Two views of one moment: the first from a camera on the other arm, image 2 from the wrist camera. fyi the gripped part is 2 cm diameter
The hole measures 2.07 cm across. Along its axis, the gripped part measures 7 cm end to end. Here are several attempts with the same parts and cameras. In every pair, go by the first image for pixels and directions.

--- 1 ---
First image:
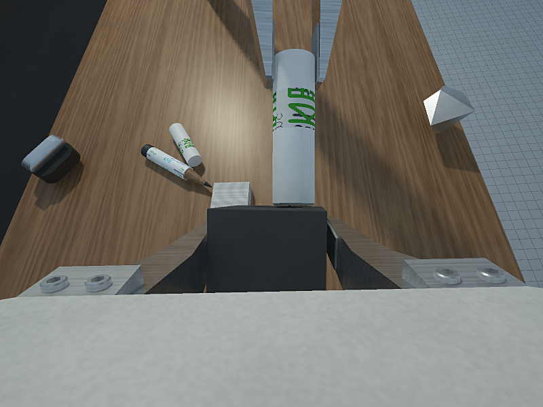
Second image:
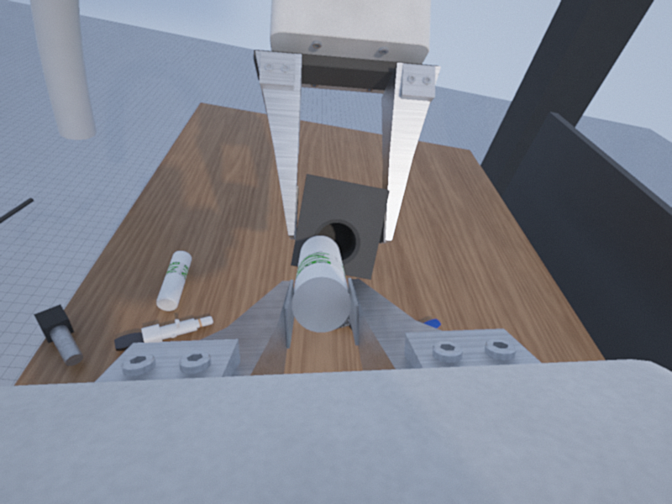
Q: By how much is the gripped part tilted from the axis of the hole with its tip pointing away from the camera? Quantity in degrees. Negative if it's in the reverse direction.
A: -2
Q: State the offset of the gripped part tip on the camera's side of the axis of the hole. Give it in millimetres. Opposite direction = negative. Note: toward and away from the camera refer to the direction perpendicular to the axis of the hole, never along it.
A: -6.8

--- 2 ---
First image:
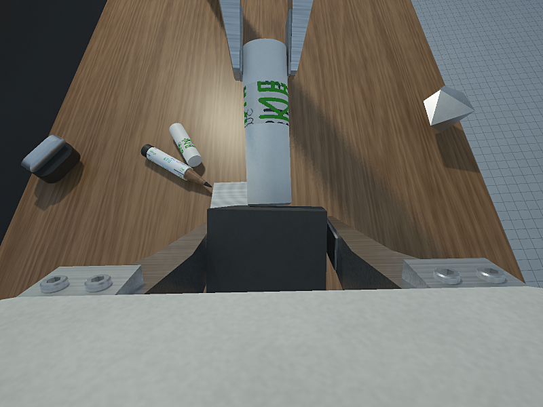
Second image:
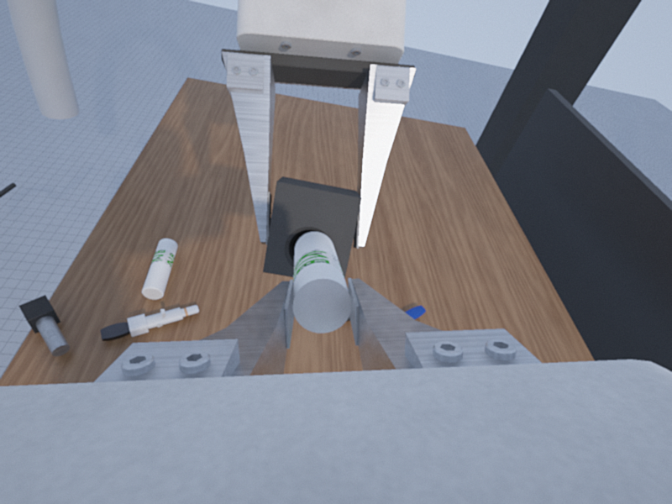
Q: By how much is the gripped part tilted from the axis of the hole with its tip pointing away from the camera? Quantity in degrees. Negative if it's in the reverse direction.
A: 0
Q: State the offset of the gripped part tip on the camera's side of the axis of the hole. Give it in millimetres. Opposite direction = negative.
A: 0.3

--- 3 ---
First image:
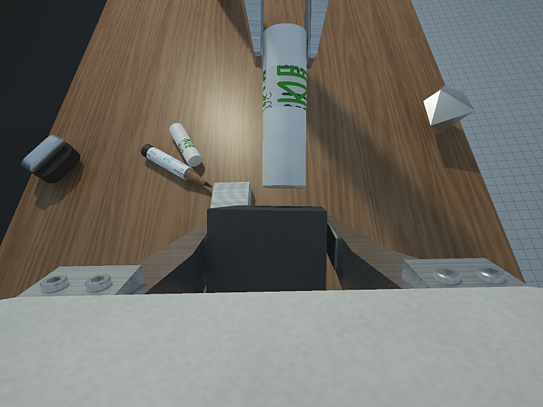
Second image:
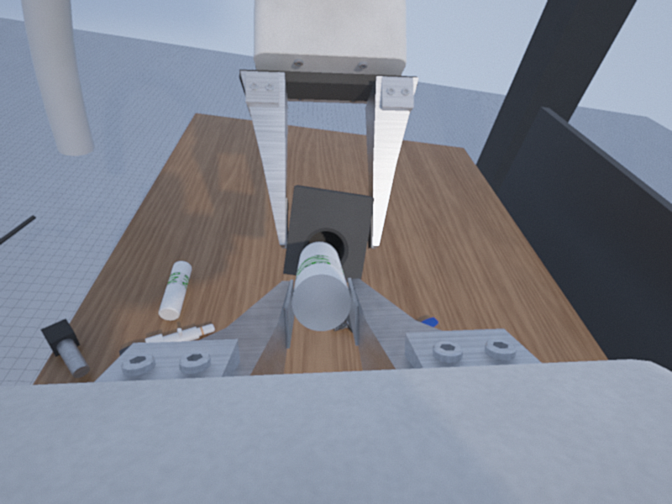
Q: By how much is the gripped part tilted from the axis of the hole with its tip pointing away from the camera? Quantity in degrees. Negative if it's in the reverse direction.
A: 1
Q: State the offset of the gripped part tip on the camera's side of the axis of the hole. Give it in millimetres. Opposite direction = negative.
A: -4.0

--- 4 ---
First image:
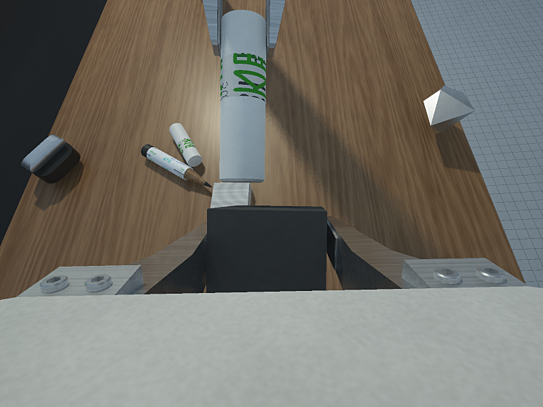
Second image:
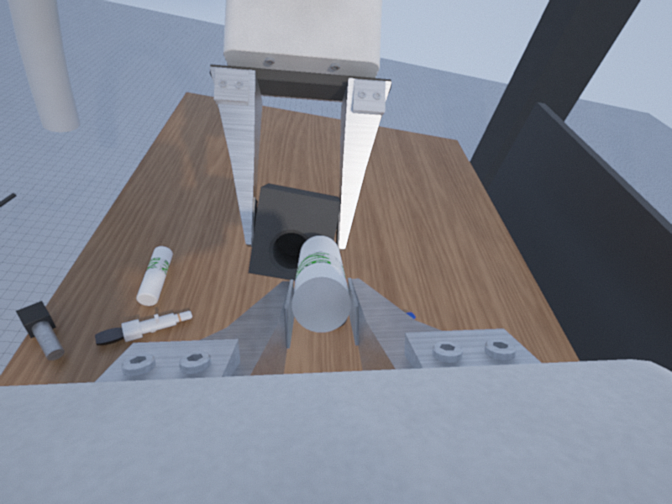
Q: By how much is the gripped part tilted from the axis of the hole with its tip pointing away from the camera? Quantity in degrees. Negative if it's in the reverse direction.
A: 0
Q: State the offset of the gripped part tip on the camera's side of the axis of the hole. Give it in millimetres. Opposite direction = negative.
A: 1.5
